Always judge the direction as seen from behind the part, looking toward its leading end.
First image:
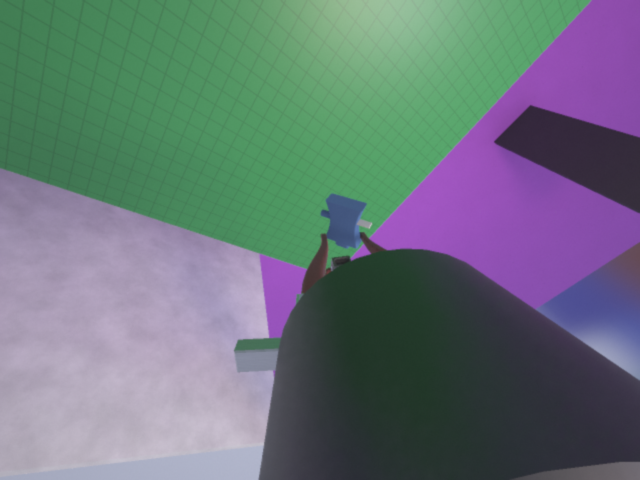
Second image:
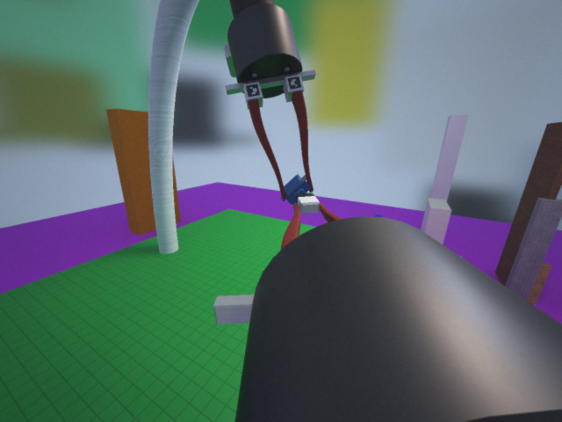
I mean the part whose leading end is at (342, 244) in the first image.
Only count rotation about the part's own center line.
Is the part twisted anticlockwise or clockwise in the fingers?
clockwise
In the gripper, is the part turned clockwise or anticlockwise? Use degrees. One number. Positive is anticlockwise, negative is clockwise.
-31
